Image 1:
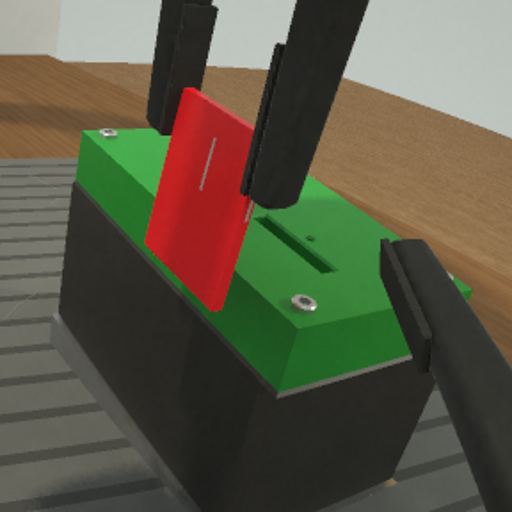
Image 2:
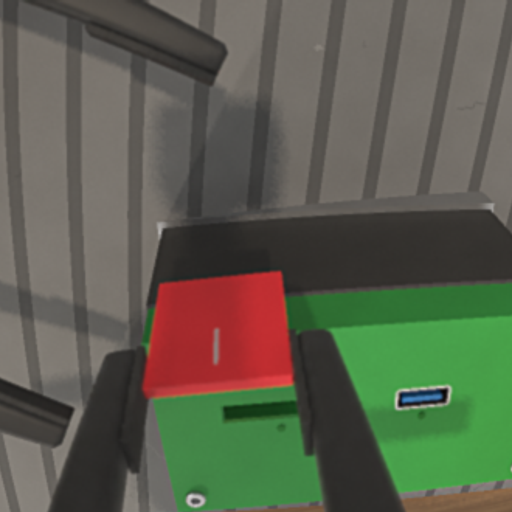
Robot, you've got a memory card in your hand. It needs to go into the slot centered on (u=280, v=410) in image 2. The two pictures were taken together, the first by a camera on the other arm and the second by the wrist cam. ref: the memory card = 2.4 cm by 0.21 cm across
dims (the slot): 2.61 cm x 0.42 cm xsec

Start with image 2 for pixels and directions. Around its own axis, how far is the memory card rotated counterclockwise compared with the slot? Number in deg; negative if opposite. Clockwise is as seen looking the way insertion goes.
+2

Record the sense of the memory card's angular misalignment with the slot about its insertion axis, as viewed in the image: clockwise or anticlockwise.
anticlockwise
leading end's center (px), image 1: (180, 275)
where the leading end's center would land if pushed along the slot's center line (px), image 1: (178, 285)

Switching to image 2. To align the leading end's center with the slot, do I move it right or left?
right

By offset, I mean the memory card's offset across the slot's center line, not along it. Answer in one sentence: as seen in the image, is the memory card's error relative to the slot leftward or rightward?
Its error is leftward.
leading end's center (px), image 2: (220, 281)

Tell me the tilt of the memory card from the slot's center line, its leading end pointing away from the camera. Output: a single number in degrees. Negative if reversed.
-3
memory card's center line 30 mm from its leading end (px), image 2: (218, 379)
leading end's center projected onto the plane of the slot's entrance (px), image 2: (220, 276)
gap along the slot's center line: 2 mm

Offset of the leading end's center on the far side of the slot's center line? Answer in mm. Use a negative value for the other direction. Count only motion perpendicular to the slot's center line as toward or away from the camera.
-35

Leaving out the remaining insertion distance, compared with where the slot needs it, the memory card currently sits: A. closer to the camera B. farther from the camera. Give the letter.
A
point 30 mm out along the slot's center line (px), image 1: (328, 114)
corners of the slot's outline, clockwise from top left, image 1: (252, 215), (266, 214), (336, 269), (322, 272)
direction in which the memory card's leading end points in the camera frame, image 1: [-0.28, 0.84, 0.47]
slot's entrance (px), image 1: (292, 241)
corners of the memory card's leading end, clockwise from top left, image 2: (160, 283), (280, 271), (281, 280), (162, 292)
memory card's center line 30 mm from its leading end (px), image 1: (223, 121)

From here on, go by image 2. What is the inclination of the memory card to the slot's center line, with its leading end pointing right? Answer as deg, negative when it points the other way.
+1
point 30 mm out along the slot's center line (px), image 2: (291, 506)
